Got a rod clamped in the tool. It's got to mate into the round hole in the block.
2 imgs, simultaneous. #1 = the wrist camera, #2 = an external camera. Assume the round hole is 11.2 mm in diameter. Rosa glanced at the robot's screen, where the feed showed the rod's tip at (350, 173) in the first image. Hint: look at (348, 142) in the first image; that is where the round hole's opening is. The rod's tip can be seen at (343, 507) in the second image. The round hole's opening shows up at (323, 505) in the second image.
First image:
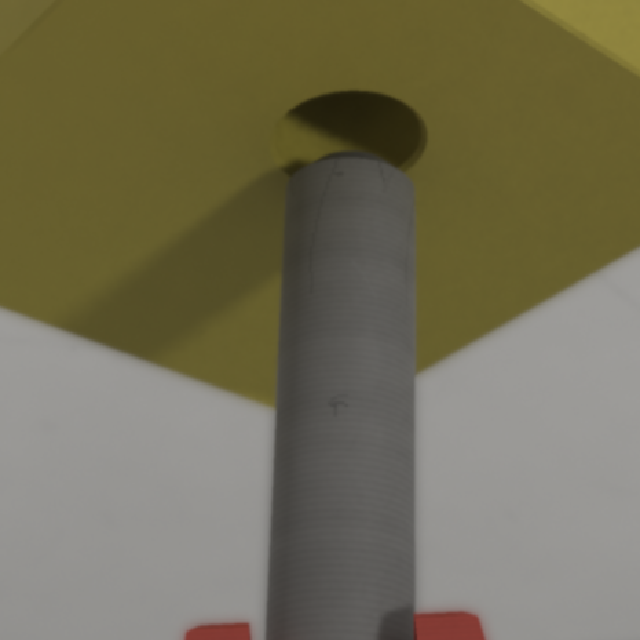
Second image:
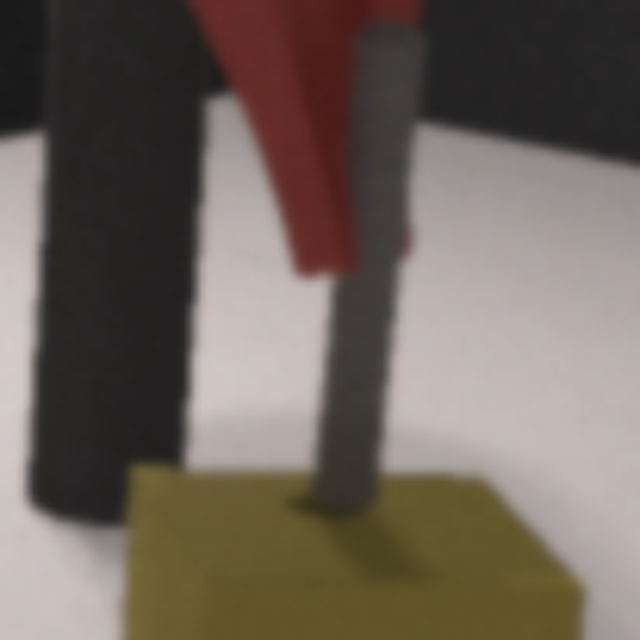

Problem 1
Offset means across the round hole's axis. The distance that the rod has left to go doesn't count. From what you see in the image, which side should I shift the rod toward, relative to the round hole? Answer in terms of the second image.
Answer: The left
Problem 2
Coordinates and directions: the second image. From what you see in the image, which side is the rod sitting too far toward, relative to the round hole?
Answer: The right
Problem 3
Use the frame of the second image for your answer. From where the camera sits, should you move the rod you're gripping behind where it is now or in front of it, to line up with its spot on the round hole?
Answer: Behind
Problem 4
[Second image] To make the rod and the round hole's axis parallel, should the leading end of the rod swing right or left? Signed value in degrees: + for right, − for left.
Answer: 1
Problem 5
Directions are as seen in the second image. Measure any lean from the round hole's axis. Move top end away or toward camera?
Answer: away
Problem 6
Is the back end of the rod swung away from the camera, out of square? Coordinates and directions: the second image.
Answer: No
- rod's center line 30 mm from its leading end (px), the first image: (342, 550)
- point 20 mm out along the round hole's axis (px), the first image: (365, 373)
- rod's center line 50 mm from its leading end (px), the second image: (375, 189)
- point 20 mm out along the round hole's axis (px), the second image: (333, 376)
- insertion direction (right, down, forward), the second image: [-0.04, 0.98, 0.17]
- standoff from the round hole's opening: 1 mm
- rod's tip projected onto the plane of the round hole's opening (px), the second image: (342, 510)
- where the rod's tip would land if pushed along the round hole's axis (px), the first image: (350, 168)
